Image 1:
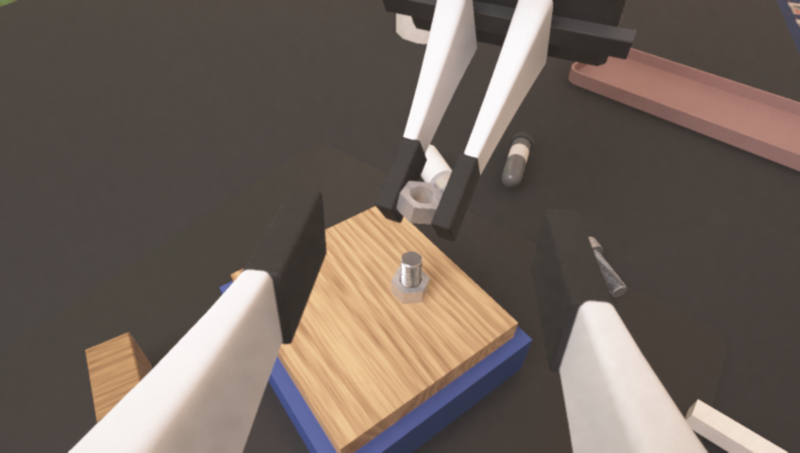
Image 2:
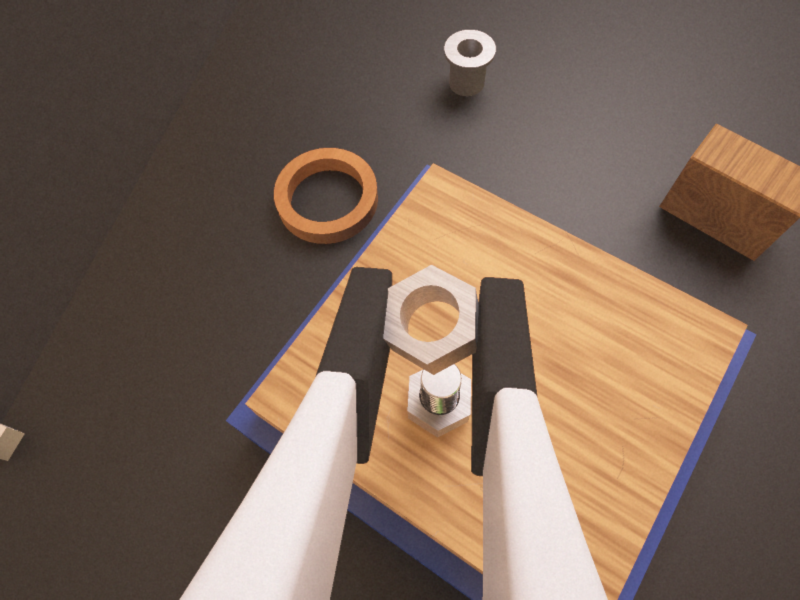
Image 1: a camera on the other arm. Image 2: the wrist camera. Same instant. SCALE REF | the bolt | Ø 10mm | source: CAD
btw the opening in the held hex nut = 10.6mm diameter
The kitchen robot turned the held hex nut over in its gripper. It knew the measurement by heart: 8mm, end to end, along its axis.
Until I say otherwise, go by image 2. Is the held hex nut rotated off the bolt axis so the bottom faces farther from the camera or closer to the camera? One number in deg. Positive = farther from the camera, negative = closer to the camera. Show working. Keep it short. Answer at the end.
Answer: Bottom at (435, 327)
10 mm back along its center line: (428, 310)
If it were straight, that would be at (436, 306)
The difference has a component of 4.5 px closer to the camera
At about 5.27 px/mm, that's 4.5 / 5.27 = 0.9 mm
Its upper end leans asin(0.9 / 10) = 5° that way, so its bottom points farther from the camera
=> 5

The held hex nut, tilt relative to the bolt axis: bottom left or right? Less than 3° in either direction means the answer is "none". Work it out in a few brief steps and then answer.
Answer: Bottom at (435, 327)
10 mm back along its center line: (428, 310)
If it were straight, that would be at (436, 306)
The difference has a component of 8.4 px left
At about 5.78 px/mm, that's 8.4 / 5.78 = 1.5 mm
Its upper end leans asin(1.5 / 10) = 9° that way, so its bottom points right
=> Right

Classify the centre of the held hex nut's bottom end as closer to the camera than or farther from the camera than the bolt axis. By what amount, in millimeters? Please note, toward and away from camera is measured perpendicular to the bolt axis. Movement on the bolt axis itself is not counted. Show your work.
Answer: Image 2: bottom at (435, 327), bolt at (441, 377)
Image 1: bottom at (418, 210), bolt at (411, 258)
Let g be the gap along the axis, d the offset away from image 2's camera, and s the offset to the right in image 2
s ≈ -2.0 mm
In image 2 it looks 9.2 mm out along the axis: 0.3 g + 0.95 d + 0.02 s = 9.2
In image 1 it looks 19.7 mm out along the axis: 0.67 g - 0.69 d + 0.28 s = 19.7
Solving: g = 30.4 mm, d = 0.1 mm
=> Farther, 0.1 mm

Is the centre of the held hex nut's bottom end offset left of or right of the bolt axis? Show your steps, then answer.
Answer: Bottom at (435, 327), bolt at (441, 377)
Gap along the axis ≈ 30.6 mm
Pushed straight on, it lands at (432, 376)
Its miss has a component of 8.4 px left
Scale that way ≈ 4.26 px/mm
Offset = 8.4 / 4.26 = 2.0 mm
=> Left
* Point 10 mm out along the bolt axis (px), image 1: (412, 243)
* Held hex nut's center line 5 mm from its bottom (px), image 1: (420, 201)
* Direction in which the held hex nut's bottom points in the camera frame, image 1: [-0.18, 0.71, 0.68]
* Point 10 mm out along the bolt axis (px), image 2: (442, 364)
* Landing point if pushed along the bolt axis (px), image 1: (415, 260)

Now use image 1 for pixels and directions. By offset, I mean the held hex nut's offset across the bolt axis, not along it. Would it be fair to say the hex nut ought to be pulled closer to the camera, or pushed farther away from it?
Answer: pushed

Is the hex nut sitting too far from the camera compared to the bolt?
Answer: No
